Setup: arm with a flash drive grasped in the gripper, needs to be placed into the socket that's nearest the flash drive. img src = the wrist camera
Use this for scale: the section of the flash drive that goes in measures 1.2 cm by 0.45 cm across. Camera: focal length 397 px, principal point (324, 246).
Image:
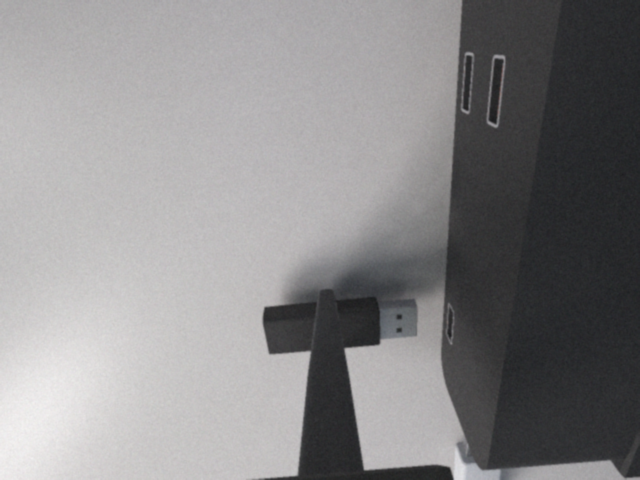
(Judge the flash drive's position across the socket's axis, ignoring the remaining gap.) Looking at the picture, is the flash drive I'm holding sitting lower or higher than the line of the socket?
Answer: higher
